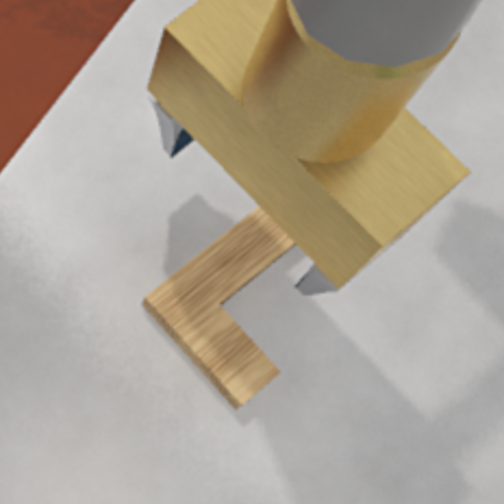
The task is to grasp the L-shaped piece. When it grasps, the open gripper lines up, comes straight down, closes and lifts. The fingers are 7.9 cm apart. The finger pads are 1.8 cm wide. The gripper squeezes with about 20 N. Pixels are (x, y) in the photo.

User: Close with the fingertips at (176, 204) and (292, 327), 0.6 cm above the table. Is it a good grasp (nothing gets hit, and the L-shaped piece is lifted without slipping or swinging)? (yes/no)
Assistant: yes
